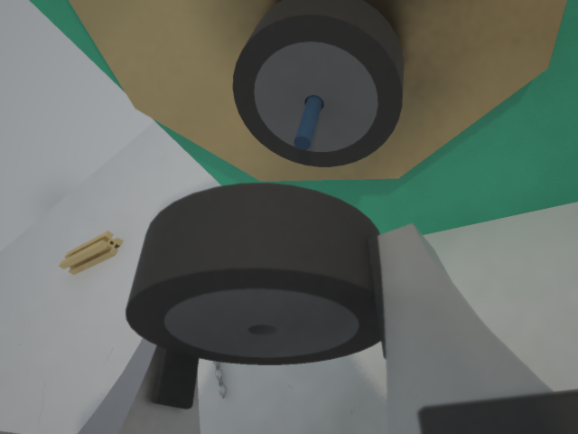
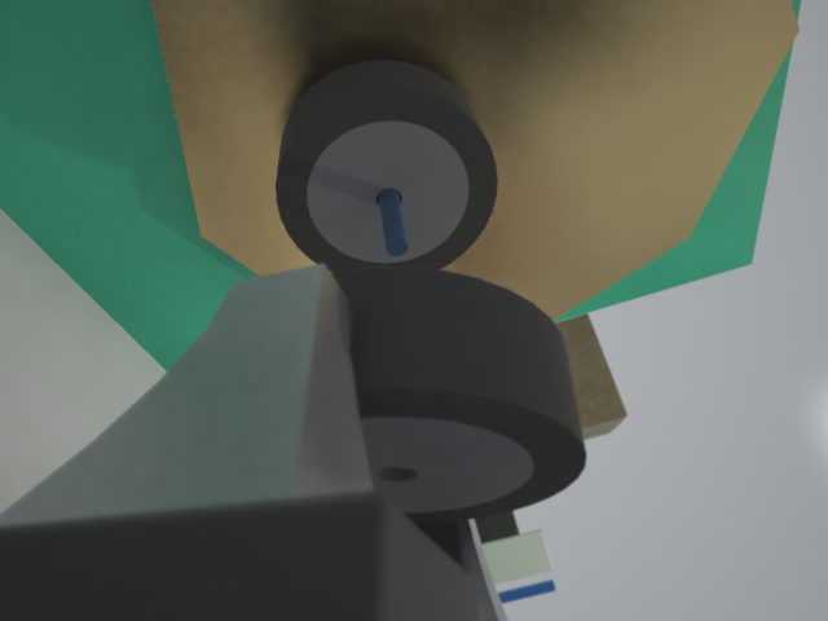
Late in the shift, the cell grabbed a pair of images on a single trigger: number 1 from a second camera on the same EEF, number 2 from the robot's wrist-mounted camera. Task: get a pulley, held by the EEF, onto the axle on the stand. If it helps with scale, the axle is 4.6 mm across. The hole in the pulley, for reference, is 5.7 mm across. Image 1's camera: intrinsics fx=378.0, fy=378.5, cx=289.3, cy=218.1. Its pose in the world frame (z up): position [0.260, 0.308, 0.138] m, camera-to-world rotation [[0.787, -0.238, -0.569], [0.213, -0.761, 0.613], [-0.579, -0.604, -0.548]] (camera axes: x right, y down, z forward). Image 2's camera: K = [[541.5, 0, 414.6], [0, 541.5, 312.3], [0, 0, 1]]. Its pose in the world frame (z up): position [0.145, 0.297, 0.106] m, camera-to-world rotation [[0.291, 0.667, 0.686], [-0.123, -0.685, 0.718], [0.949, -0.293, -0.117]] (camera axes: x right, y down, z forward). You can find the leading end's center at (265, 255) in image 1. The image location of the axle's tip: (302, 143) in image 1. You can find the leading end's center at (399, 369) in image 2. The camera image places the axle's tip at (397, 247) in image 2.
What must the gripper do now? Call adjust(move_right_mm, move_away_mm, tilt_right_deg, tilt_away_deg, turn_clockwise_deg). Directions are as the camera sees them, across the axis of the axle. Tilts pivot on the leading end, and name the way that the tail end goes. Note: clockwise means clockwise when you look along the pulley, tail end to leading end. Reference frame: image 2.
adjust(2.8, 2.7, 8, -10, 0)
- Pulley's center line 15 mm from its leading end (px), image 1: (263, 323)
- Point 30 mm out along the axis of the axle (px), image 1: (275, 232)
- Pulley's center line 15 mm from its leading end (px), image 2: (397, 465)
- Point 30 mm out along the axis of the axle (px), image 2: (415, 359)
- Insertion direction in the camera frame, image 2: [-0.12, -0.69, 0.72]
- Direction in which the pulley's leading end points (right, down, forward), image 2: [0.00, -0.81, 0.58]
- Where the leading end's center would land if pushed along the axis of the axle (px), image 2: (381, 238)
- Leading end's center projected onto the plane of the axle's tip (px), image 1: (297, 153)
